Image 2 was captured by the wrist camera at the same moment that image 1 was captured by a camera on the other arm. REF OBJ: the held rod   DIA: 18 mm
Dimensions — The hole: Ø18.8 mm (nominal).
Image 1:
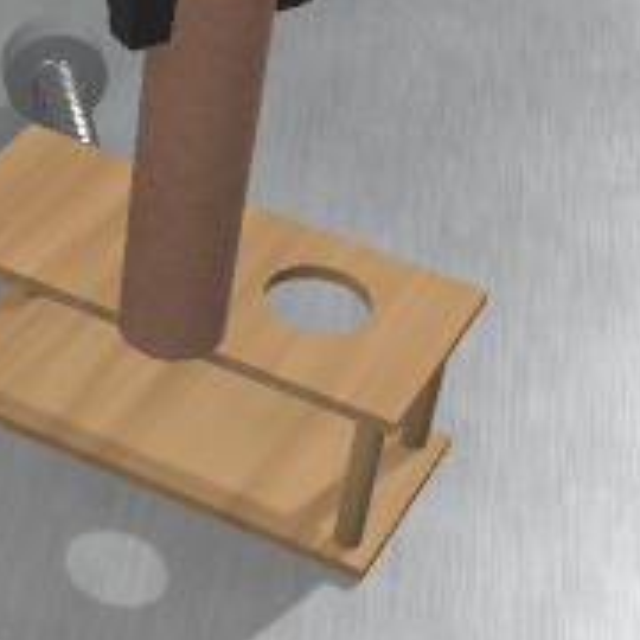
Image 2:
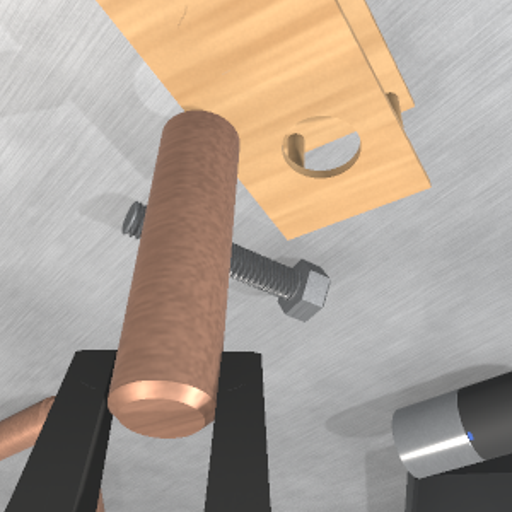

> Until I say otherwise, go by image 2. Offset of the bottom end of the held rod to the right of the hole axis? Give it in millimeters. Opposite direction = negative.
-28.1
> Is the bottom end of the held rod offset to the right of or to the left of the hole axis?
Left
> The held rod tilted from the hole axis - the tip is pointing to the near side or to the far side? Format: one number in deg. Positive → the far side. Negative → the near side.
-1
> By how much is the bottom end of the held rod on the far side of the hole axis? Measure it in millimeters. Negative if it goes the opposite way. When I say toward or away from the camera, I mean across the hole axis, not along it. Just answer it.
-1.6
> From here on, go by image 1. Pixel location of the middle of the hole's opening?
x=317, y=298
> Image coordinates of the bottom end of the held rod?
x=170, y=334
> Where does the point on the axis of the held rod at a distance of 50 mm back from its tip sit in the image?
x=203, y=75
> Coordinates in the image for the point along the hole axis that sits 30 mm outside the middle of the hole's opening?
x=343, y=151
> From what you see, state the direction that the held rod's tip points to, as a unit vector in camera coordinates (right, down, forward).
[-0.06, 0.72, 0.69]
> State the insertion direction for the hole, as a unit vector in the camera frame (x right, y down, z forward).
[-0.05, 0.73, 0.68]
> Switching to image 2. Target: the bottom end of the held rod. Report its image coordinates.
x=201, y=136
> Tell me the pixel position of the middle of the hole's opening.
x=321, y=148
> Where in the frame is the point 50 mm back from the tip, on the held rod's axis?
x=176, y=312
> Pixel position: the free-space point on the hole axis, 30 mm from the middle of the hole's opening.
x=325, y=241
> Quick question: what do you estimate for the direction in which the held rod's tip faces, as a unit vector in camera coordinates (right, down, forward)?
[0.00, -0.76, 0.65]
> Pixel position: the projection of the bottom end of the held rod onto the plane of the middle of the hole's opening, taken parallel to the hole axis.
x=201, y=135
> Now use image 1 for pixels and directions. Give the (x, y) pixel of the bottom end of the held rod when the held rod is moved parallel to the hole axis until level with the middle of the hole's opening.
x=169, y=335
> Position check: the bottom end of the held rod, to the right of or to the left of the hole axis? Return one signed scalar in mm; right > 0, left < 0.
-23.6
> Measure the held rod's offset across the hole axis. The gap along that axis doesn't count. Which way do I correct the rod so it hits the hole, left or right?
right
